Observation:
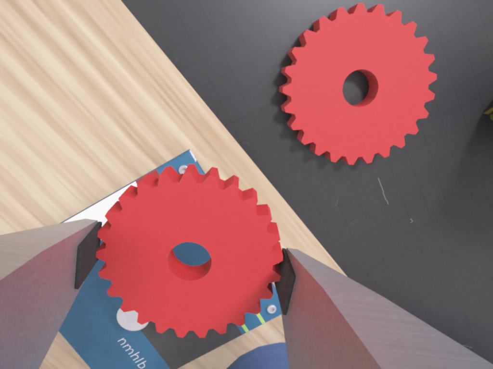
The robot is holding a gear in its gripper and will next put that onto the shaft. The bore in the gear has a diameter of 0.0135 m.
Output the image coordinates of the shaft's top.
(133, 317)
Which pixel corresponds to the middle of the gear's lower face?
(193, 247)
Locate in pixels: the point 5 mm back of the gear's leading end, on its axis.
(191, 255)
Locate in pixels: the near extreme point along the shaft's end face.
(136, 303)
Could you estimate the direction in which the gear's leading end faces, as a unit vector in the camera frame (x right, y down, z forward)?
[-0.01, -0.31, 0.95]
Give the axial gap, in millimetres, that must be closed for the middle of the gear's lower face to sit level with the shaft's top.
11.5 mm
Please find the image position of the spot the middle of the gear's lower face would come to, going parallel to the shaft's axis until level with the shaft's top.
(195, 234)
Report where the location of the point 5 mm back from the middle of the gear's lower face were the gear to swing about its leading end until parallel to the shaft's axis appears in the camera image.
(192, 254)
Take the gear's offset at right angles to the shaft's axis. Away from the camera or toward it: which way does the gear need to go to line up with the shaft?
away
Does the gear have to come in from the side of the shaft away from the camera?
No
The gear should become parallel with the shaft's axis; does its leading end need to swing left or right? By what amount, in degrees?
2 degrees left
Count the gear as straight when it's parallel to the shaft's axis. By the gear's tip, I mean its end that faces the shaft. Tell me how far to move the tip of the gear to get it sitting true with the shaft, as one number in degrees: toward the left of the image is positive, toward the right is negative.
2°
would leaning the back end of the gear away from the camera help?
no
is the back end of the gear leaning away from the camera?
yes
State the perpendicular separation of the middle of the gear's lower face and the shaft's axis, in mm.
41.5
